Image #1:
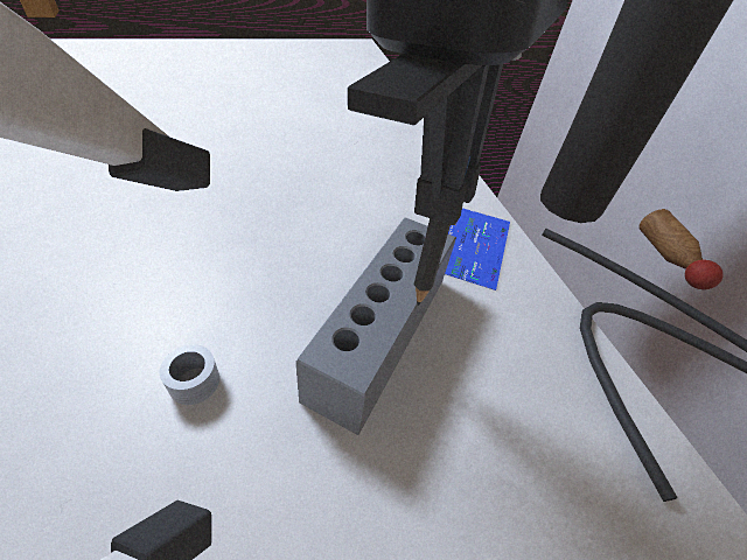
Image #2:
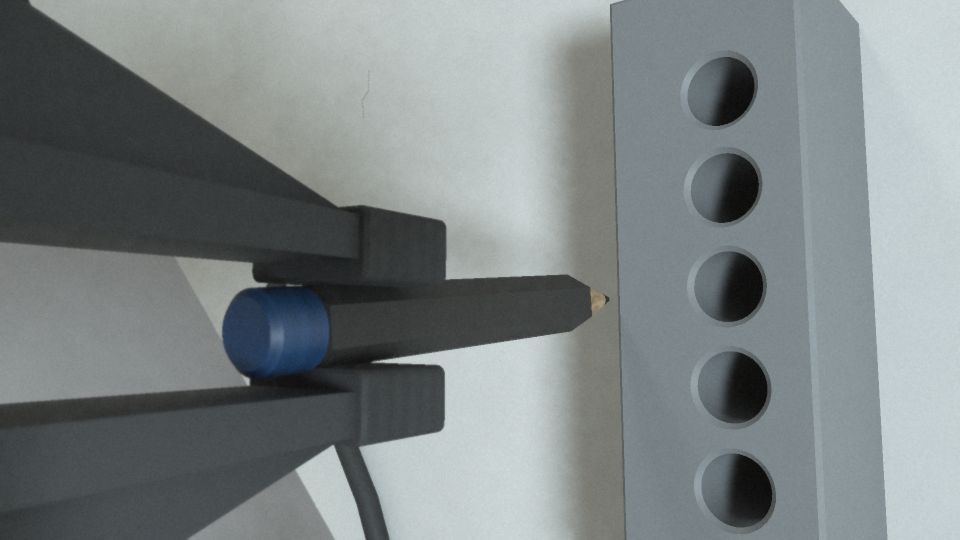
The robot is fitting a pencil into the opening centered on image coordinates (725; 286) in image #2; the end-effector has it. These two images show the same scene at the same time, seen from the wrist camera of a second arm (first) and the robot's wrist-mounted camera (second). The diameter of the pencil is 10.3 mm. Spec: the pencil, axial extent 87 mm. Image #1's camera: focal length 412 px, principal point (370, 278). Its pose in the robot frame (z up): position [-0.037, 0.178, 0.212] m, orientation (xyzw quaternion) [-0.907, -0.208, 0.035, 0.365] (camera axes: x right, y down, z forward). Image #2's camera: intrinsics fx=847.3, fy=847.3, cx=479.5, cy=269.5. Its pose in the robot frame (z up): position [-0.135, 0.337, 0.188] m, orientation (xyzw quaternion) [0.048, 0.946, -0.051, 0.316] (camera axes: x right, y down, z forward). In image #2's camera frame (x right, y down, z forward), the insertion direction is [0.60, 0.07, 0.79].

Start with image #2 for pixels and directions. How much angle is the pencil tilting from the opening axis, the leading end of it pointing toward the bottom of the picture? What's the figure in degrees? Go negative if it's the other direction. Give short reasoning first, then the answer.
Leading end at (607, 299)
50 mm back along its center line: (450, 314)
If it were straight, that would be at (442, 286)
The difference has a component of 27.2 px toward the bottom of the picture
At about 6.81 px/mm, that's 27.2 / 6.81 = 4.0 mm
Its back end leans asin(4.0 / 50) = 5° that way, so its leading end points toward the top of the picture
=> -5

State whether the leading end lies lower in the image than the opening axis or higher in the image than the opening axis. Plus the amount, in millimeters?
lower, 4.7 mm

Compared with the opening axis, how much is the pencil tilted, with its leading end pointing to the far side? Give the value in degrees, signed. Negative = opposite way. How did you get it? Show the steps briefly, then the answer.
Leading end at (607, 299)
50 mm back along its center line: (450, 314)
If it were straight, that would be at (442, 286)
The difference has a component of 9.4 px to the near side
At about 5.27 px/mm, that's 9.4 / 5.27 = 1.8 mm
Its back end leans asin(1.8 / 50) = 2° that way, so its leading end points to the far side
=> 2

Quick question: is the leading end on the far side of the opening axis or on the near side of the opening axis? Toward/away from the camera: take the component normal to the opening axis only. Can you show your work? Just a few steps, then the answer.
Image #2: leading end at (607, 299), opening at (725, 286)
Image #1: leading end at (418, 305), opening at (378, 292)
Let g be the gap along the axis, d the offset away from image #2's camera, and s the offset downward in image #2
s ≈ 4.7 mm
In image #2 it looks 21.6 mm out along the axis: 0.36 g + 0.93 d - 0.04 s = 21.6
In image #1 it looks -3.3 mm out along the axis: 0.66 g - 0.35 d + 0.66 s = -3.3
Solving: g = 2.3 mm, d = 22.6 mm
=> far side
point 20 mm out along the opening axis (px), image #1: (382, 267)
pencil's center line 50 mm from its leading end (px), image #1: (438, 229)
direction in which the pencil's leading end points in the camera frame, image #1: [-0.11, 0.74, 0.67]
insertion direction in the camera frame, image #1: [-0.09, 0.68, 0.73]
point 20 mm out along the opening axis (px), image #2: (679, 280)
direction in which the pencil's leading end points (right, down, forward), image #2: [0.58, -0.02, 0.81]
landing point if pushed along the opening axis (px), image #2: (612, 299)
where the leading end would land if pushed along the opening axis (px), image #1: (417, 307)

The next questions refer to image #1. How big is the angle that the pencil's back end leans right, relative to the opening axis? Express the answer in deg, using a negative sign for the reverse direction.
0

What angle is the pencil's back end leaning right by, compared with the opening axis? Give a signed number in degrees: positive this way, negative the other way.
0
